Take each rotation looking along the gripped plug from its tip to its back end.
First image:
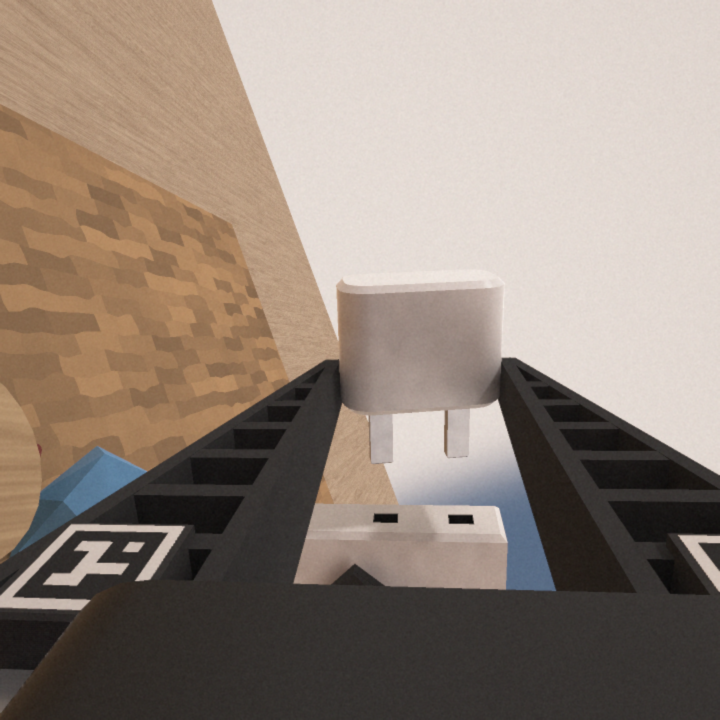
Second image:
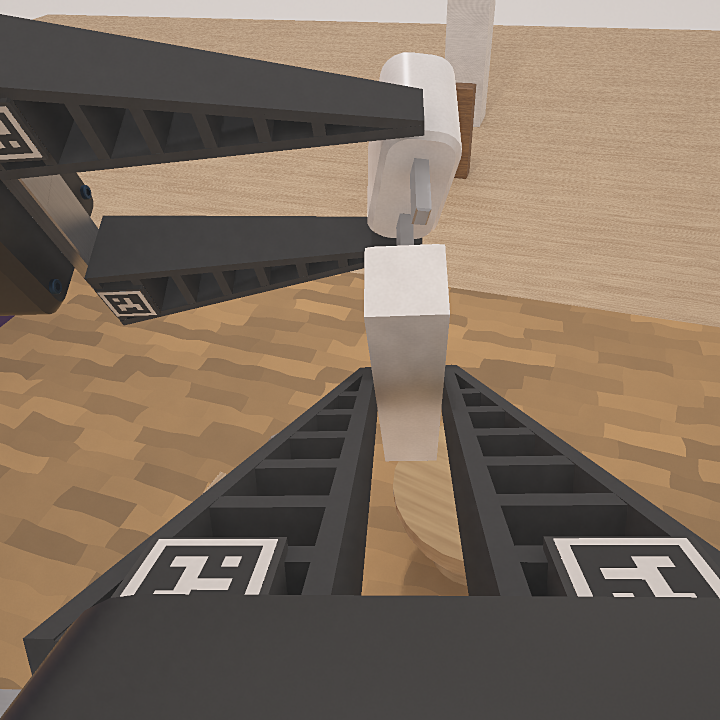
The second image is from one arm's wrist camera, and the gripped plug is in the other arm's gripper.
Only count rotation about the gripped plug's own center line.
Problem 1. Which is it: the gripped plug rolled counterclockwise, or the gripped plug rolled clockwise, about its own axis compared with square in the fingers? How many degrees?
clockwise, 12 deg
